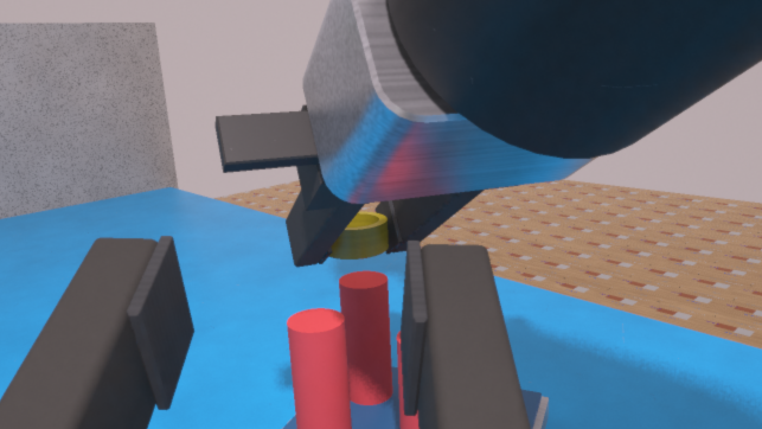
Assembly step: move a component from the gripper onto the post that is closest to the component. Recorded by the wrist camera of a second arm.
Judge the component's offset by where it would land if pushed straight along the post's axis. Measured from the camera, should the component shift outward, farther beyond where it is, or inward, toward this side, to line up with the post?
Outward

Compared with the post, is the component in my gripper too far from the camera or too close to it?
It's too close to the camera.

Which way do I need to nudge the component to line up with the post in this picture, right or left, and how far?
Right, 3.1 mm
